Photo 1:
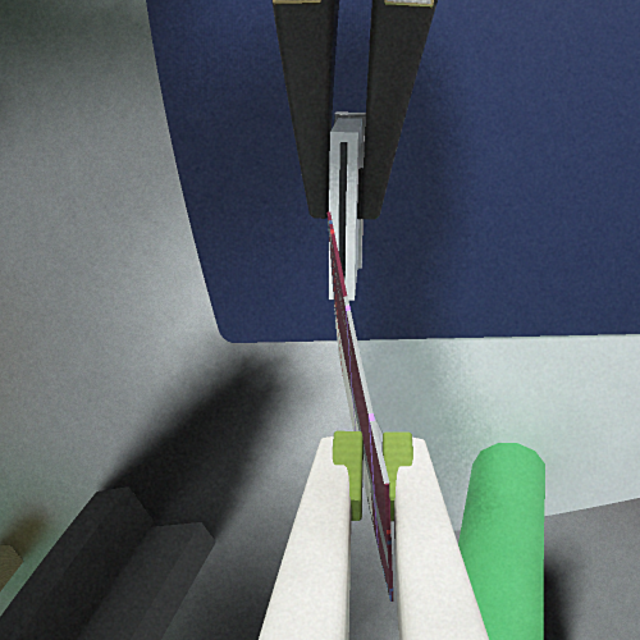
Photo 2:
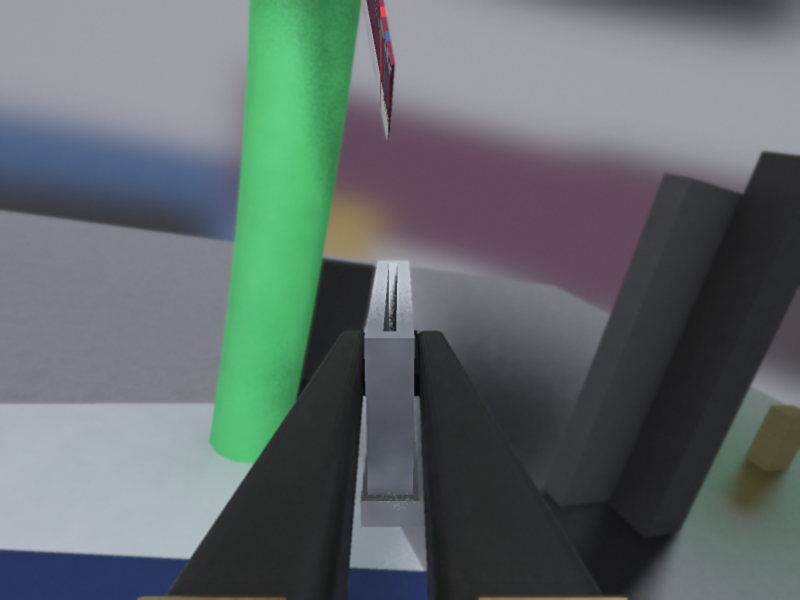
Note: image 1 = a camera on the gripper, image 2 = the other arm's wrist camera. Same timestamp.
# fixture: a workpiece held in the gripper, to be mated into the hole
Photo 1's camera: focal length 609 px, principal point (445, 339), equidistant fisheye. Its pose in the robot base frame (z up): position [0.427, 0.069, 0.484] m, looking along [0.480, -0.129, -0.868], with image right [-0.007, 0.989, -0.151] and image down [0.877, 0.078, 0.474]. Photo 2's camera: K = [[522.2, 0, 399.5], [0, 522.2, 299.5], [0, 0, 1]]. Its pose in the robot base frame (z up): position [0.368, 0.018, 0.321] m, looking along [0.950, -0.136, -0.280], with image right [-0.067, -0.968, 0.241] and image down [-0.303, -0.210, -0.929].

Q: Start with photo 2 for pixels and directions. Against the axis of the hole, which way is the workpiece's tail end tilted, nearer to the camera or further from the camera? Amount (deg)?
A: Further, 15°
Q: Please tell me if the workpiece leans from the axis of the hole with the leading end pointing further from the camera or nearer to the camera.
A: Nearer
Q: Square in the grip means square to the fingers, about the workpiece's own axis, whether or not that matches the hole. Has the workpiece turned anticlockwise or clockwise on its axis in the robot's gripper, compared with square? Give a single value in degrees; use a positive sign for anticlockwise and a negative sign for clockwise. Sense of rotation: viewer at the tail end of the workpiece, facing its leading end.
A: 2
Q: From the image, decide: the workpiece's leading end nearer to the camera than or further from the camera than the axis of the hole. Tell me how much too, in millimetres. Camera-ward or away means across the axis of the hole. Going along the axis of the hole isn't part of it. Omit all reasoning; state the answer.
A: Further, 9 mm
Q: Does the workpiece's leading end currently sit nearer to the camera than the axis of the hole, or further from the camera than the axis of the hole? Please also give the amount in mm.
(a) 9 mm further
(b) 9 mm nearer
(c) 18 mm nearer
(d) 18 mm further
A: a
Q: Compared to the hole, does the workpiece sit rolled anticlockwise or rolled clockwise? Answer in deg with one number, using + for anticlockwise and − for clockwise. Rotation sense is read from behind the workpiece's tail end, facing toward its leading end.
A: 4
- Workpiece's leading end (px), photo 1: (334, 289)
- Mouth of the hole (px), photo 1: (342, 219)
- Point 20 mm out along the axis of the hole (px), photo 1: (338, 237)
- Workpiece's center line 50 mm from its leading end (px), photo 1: (360, 420)
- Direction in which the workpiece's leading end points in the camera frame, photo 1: [-0.25, -0.68, 0.69]
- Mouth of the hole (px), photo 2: (391, 290)
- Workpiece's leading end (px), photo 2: (390, 111)
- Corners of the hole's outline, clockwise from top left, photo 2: (388, 263), (397, 263), (396, 331), (383, 331)
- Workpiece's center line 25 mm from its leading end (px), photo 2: (370, 5)
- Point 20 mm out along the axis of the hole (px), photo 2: (391, 208)
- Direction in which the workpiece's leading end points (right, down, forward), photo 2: [0.18, 0.98, 0.05]
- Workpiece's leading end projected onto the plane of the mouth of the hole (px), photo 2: (391, 280)
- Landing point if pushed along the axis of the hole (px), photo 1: (342, 242)
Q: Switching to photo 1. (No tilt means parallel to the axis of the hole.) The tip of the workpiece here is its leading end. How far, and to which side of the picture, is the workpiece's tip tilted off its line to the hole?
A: 13° to the left
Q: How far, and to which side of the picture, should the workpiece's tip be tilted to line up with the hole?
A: 13° to the right
